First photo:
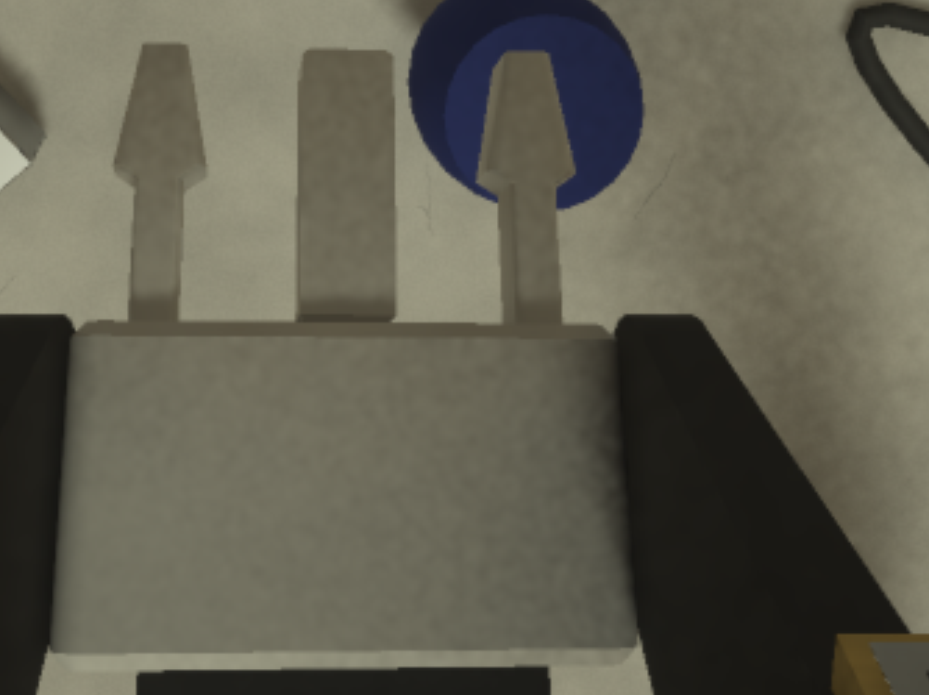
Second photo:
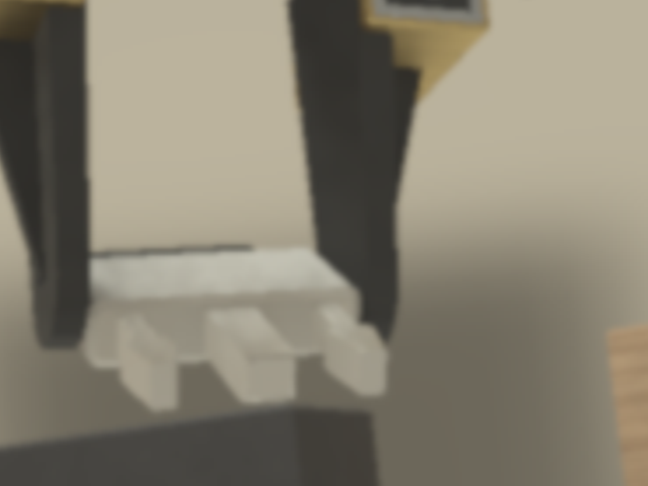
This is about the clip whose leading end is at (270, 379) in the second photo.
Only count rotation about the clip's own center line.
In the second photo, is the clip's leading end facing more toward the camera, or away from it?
Toward
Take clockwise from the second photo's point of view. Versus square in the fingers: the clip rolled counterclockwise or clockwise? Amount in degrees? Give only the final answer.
5° counterclockwise
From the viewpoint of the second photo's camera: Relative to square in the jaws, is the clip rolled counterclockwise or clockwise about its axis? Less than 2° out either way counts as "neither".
Counterclockwise
